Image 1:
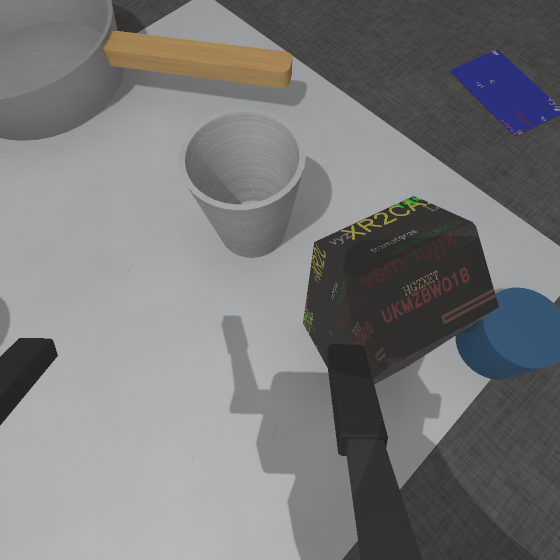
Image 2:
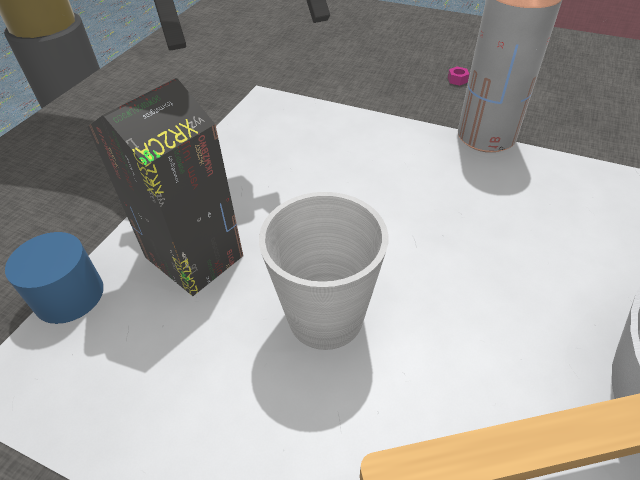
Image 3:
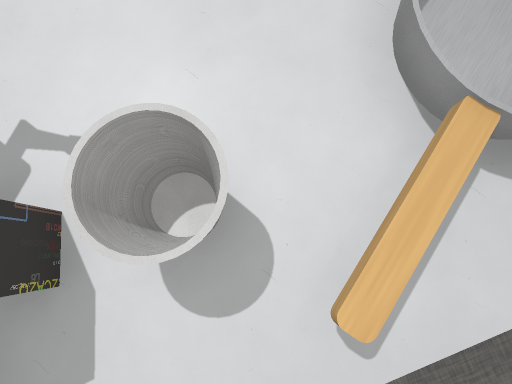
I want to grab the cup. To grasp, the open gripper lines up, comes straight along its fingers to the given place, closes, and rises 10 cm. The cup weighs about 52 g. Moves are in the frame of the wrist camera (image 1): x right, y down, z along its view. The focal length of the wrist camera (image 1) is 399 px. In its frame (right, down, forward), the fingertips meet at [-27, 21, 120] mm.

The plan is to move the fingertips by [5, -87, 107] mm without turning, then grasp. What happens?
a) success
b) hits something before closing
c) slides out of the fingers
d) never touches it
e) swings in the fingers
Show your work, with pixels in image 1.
Open fingertips: [170, 164] and [313, 165]
Their height above the table: 75 mm
Way in: clear.
The fingers overlap it by 10 mm from their tips.
Width at the pads: 69 mm
Once gripped, the pads press on it about 10° from head-on.
Weight: about 52 g
Center of mass: [248, 198]
The pads can hold that.
Answer: a

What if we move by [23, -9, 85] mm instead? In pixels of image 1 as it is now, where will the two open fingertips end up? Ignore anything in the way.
[193, 301] and [352, 303]

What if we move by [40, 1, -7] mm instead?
[183, 356] and [473, 362]
